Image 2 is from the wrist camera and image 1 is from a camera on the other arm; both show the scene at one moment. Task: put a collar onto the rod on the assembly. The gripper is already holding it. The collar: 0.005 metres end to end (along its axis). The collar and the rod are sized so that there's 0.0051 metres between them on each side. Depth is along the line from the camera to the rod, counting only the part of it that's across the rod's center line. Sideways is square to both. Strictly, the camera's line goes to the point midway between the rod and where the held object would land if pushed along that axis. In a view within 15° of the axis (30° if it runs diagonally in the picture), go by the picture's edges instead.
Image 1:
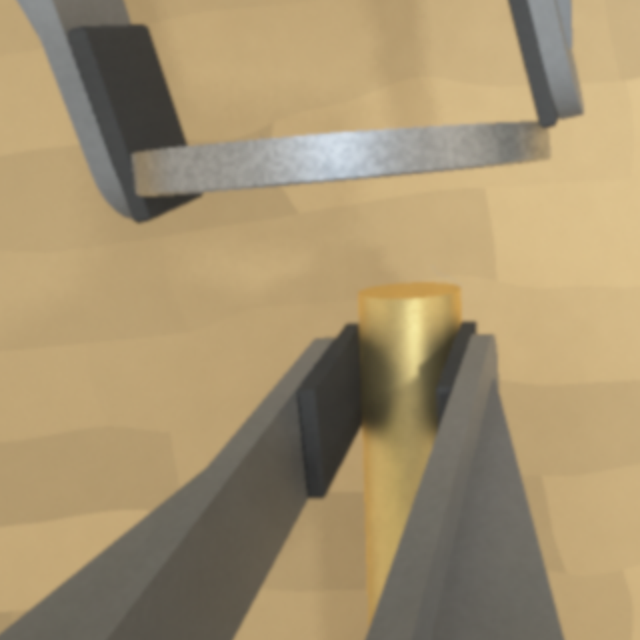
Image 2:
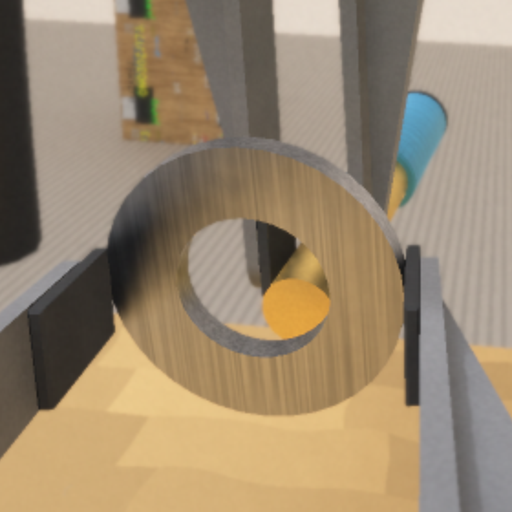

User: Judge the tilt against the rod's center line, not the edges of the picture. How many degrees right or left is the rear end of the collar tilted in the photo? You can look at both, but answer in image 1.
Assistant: 4° left.

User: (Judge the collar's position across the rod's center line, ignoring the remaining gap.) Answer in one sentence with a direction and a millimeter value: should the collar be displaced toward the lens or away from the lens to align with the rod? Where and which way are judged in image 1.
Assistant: It should be displaced 18 mm away from the lens.

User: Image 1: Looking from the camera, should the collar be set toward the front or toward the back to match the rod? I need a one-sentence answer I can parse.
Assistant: It should be set toward the back.

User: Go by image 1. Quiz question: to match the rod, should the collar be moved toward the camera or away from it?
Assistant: Away from it

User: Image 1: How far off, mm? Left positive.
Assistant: 6 mm

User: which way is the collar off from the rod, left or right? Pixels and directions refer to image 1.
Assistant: left

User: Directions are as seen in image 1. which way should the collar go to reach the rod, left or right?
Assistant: right
